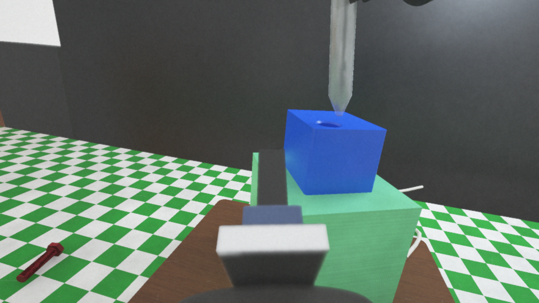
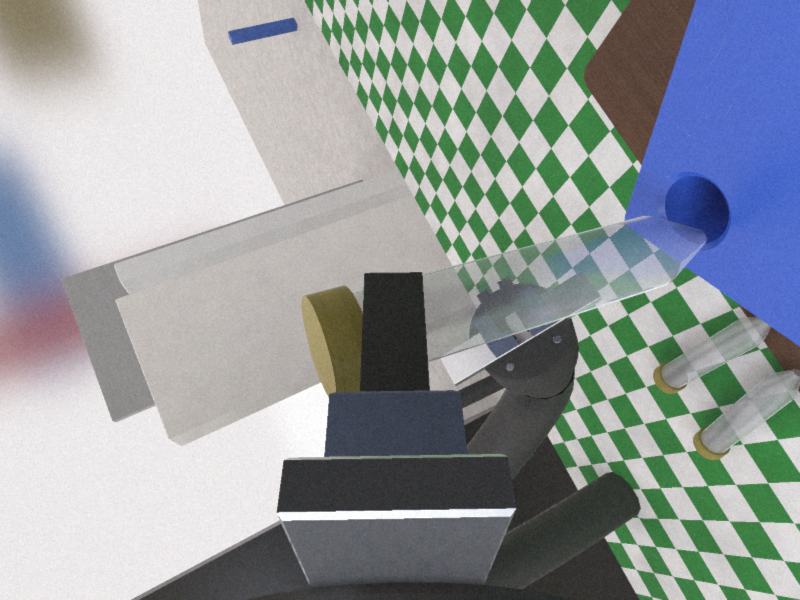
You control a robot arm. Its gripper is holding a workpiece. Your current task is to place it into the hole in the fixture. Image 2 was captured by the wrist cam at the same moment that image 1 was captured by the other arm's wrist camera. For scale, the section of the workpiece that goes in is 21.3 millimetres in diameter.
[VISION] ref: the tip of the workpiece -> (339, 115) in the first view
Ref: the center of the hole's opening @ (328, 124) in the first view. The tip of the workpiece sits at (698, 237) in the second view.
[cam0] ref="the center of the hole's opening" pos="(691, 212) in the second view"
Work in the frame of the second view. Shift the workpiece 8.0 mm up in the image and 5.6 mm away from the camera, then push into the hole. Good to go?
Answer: Not yet. Swing the workpiece's tail end 7° down in the image, pivoting on its leading end. Then make that move, and guide it straight in.
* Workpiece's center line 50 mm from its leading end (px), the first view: (341, 60)
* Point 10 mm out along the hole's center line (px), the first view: (330, 113)
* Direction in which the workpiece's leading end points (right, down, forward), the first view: [0.03, 0.96, 0.29]
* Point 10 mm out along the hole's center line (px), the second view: (669, 222)
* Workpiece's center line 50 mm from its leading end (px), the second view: (563, 277)
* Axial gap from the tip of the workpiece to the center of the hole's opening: 8.5 mm
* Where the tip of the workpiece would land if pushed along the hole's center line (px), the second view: (717, 228)
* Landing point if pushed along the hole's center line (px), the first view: (337, 124)
